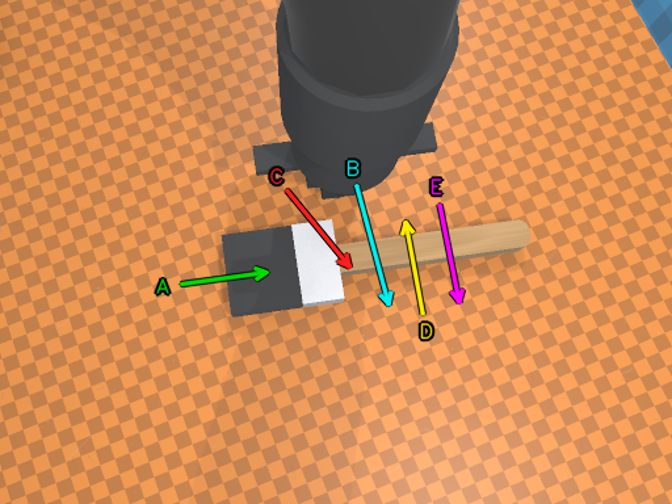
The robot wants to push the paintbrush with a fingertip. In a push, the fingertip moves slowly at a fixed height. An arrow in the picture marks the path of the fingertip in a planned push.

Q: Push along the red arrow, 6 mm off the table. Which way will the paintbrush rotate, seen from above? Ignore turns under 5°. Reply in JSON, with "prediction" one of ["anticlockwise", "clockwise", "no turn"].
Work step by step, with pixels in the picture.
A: The push goes from (287, 190) to (349, 266).
In the picture, it goes mostly down.
The center of mass is at (342, 260).
The push's line passes through the center of mass.
Pushing down, through the center of mass, slides it with almost no turn.
Answer: {"prediction": "no turn"}
